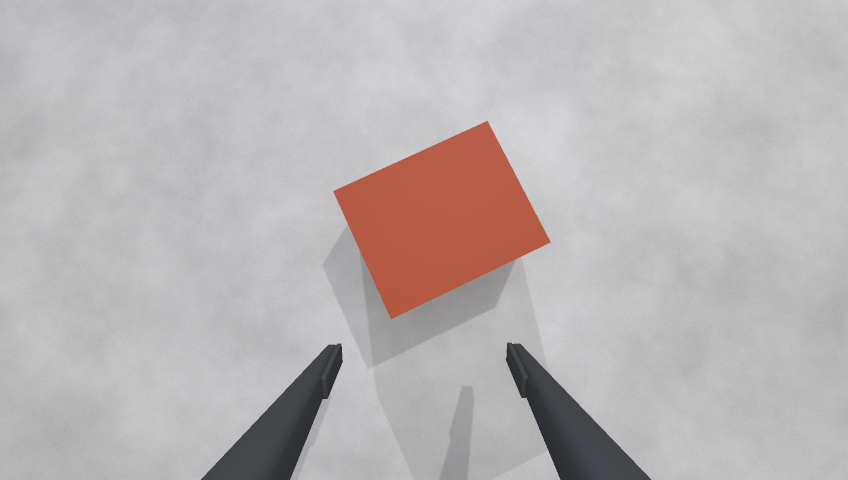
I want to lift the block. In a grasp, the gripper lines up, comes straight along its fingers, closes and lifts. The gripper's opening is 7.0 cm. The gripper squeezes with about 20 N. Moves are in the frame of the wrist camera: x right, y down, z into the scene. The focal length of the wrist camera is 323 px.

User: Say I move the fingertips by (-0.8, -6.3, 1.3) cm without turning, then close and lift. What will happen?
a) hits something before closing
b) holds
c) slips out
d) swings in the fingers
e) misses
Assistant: a

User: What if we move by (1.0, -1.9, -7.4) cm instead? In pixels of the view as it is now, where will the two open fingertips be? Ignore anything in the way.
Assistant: (297, 386) and (652, 384)

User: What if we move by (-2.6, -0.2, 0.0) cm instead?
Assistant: (280, 347) and (444, 346)

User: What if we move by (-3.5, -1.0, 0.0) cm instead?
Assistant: (261, 329) and (425, 328)

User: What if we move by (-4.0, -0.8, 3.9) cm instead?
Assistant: (288, 312) and (415, 311)

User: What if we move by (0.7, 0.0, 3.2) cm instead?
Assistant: (371, 331) and (504, 330)

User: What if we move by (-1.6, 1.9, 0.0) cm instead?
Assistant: (305, 396) and (469, 395)
